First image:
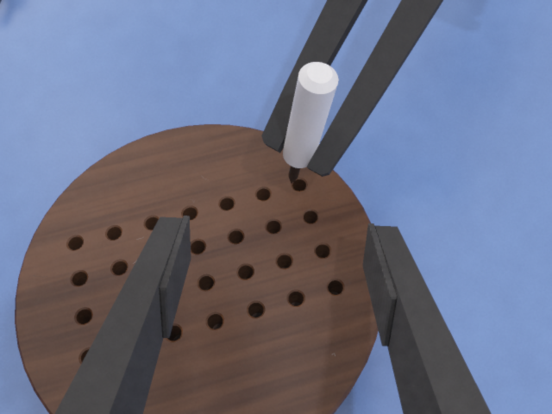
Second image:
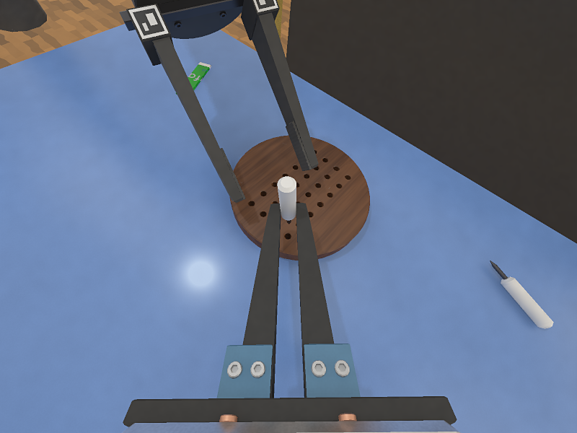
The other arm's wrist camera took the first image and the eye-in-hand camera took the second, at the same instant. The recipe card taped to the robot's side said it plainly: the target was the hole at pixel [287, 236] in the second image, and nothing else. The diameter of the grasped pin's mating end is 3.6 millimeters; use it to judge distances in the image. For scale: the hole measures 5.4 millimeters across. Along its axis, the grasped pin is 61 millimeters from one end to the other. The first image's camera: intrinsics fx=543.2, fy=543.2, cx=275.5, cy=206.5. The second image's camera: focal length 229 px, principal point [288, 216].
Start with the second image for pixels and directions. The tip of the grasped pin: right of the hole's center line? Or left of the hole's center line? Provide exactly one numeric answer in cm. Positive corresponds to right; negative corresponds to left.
-0.15
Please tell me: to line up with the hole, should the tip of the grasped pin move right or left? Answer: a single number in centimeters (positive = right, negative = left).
0.15
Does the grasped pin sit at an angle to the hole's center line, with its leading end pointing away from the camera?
yes
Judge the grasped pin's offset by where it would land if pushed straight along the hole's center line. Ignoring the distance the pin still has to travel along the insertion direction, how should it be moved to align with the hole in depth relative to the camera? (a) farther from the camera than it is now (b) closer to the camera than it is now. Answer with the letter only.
b
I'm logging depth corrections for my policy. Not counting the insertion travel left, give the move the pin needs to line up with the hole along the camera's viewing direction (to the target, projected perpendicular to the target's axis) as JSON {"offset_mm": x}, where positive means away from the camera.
{"offset_mm": -6.0}
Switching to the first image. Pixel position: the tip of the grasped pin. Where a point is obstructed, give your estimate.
[291, 182]
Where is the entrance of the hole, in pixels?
[299, 184]
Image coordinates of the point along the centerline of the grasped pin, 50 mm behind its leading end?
[313, 98]
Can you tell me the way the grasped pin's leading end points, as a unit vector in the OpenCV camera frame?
[-0.10, 0.44, 0.89]
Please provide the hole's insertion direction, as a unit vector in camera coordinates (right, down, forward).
[0.03, 0.47, 0.88]
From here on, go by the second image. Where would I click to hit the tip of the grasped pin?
[289, 224]
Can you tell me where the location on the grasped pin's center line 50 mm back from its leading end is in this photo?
[287, 192]
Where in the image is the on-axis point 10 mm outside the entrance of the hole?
[289, 231]
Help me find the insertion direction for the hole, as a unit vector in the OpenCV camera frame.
[-0.10, 0.44, 0.89]
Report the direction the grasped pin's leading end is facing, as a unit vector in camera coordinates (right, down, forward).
[0.02, 0.41, 0.91]
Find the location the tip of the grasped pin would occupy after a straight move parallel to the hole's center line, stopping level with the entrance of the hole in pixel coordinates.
[287, 229]
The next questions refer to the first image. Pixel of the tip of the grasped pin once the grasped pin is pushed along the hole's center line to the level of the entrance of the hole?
[291, 196]
